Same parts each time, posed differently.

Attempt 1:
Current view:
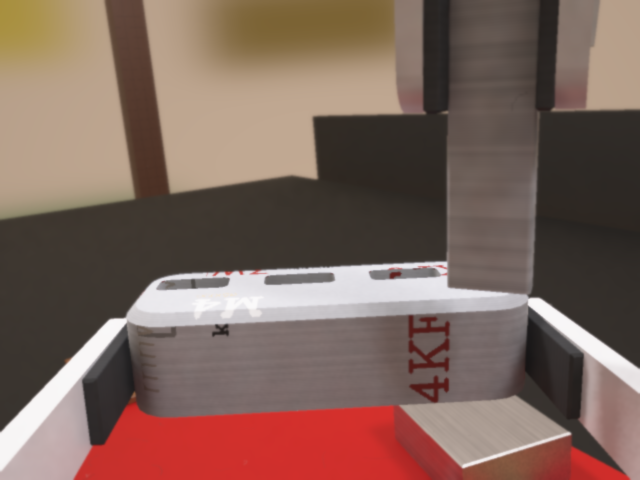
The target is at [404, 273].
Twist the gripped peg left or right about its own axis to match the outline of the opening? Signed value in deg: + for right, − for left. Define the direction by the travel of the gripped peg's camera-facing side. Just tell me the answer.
25

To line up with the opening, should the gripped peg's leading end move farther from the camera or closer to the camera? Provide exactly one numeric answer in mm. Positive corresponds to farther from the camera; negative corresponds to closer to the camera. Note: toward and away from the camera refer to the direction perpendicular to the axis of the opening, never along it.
24.6

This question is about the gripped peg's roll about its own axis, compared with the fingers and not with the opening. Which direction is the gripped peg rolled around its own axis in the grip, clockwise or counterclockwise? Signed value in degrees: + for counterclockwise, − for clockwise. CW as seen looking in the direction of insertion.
0

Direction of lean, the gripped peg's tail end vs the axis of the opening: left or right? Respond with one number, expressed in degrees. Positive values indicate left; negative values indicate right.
0

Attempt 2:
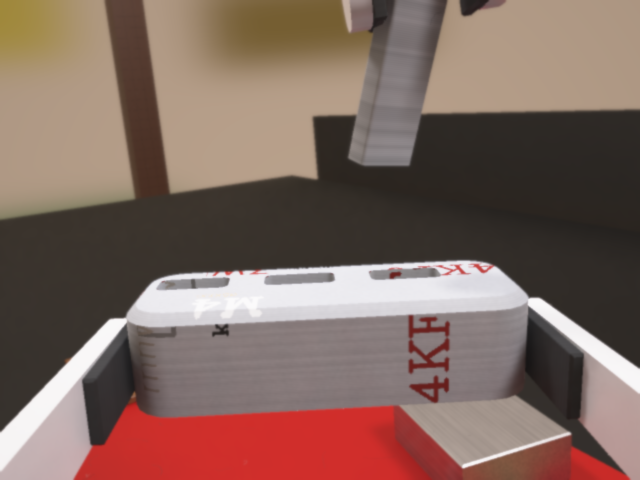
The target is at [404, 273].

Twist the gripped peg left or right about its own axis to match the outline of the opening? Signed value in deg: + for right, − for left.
-31

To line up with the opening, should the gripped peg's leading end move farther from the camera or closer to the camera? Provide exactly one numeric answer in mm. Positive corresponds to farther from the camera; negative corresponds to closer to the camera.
-3.5

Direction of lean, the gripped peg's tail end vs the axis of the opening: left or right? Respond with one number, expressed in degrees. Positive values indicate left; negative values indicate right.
-13

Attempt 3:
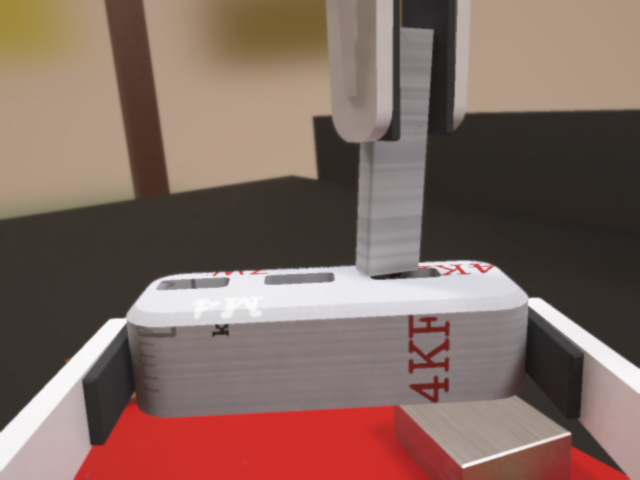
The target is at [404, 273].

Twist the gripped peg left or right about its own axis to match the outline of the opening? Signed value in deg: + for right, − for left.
-23

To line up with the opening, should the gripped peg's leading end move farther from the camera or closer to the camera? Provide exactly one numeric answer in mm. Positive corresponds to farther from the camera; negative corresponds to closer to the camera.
-1.3

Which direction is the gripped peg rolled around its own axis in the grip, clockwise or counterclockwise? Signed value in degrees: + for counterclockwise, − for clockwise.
-16

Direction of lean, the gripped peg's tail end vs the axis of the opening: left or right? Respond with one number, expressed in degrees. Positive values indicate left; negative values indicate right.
-3

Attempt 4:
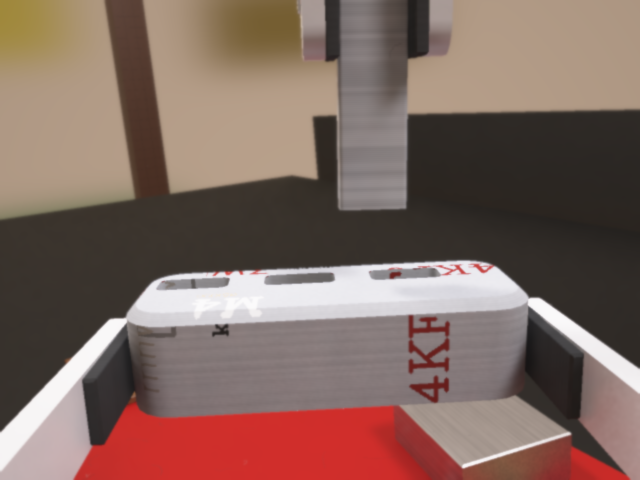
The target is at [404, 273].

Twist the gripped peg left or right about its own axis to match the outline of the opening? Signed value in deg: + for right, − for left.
0

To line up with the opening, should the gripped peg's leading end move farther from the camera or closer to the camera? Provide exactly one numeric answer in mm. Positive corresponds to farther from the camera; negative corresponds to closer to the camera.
5.1

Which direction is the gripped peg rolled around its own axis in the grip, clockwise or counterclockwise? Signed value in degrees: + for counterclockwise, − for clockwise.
0

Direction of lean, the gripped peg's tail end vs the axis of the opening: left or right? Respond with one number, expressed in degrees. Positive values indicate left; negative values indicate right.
-1

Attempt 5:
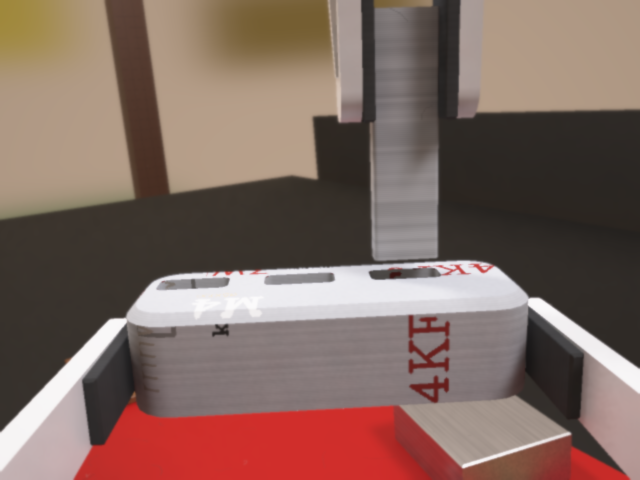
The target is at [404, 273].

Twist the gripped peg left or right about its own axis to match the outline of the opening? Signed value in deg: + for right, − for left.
0

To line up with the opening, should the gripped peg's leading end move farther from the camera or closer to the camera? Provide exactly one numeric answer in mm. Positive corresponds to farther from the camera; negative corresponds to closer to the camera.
0.0

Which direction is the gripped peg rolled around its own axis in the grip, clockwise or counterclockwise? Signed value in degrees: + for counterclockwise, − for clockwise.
0

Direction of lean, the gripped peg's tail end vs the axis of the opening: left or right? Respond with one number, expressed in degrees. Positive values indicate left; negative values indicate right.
0

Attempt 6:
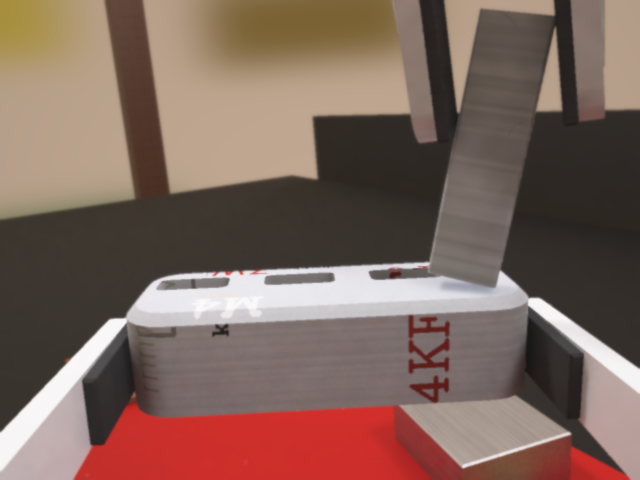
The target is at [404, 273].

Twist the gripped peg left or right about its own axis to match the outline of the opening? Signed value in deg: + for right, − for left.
23

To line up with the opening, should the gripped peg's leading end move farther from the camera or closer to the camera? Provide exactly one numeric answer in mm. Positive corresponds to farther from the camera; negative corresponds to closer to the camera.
7.6

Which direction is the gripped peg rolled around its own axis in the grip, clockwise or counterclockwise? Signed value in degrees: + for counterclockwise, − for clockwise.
1

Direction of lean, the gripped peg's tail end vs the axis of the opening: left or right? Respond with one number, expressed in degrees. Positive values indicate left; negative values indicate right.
-10

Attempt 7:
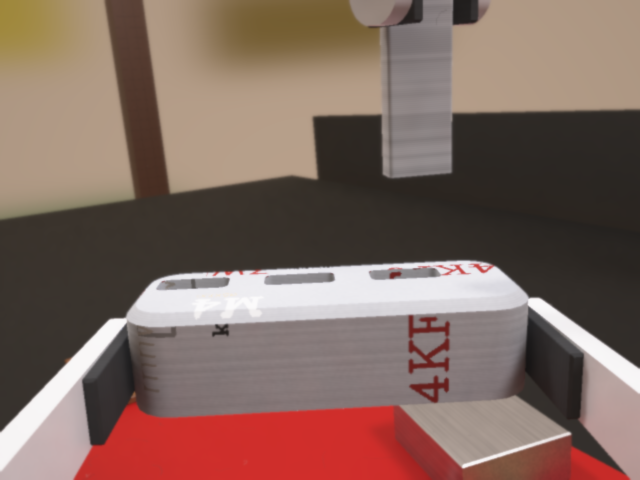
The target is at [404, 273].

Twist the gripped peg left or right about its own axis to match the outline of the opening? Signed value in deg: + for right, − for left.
-9

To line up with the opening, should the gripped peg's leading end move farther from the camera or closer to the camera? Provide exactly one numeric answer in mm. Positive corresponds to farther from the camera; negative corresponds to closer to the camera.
0.0

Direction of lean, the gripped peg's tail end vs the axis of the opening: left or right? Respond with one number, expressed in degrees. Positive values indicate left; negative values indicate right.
0

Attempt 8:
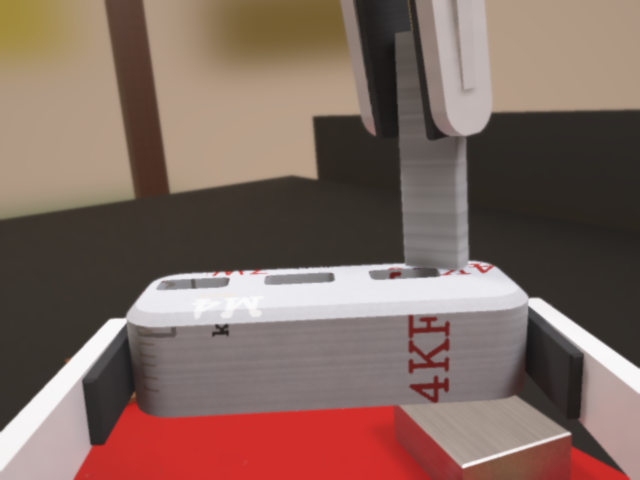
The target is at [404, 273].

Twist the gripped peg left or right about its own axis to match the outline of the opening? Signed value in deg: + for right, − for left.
36

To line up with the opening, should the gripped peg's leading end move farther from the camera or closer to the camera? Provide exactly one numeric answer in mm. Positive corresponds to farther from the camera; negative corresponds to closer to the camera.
-4.9

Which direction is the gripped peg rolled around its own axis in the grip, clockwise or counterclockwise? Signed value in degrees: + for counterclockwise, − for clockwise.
24

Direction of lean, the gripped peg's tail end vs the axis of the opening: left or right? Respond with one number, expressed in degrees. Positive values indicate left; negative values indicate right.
2
